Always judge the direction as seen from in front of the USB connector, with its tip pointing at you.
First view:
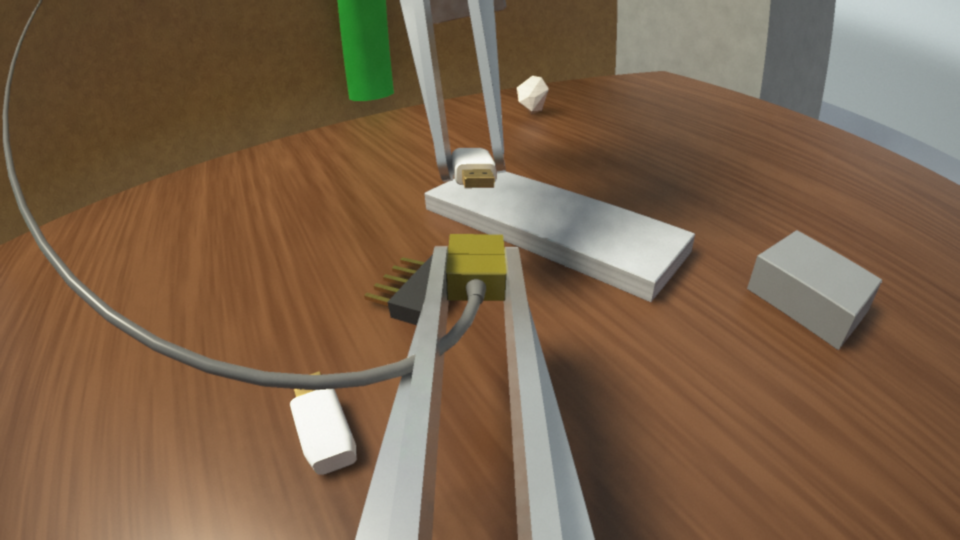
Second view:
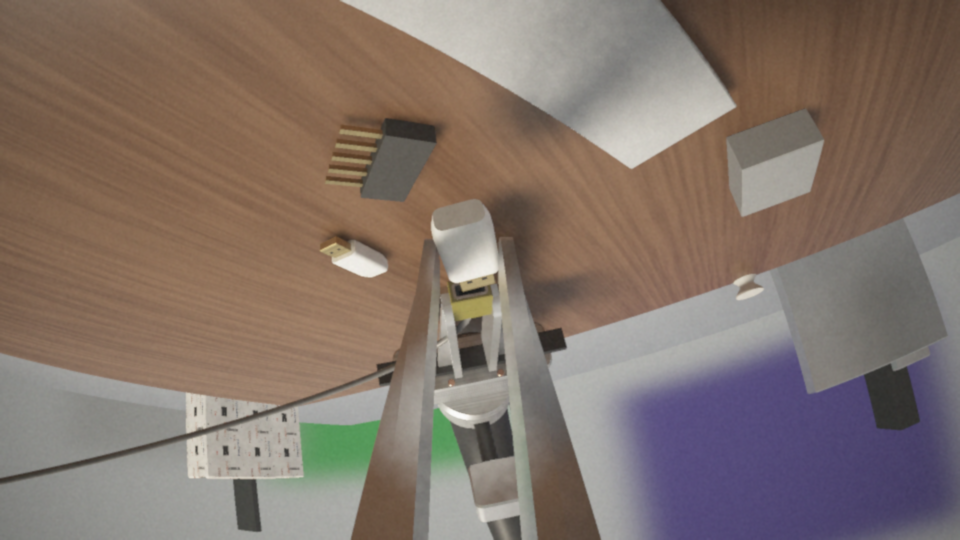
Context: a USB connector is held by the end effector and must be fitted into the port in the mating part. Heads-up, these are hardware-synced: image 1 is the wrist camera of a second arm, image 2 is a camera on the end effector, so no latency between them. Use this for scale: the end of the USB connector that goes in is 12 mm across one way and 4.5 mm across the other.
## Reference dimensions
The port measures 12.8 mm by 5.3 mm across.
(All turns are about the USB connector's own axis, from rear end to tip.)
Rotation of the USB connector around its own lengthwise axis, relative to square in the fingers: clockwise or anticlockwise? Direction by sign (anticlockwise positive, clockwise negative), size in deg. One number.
-11

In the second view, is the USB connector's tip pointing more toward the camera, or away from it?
away

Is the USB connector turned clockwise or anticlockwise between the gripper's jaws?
clockwise
